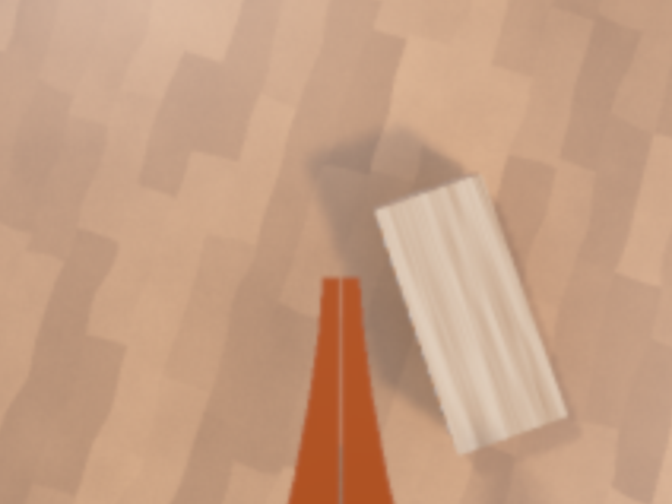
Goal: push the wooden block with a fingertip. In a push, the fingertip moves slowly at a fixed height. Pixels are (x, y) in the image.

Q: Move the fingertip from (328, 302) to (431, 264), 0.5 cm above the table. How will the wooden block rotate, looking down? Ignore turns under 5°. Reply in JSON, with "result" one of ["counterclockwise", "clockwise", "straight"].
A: {"result": "clockwise"}
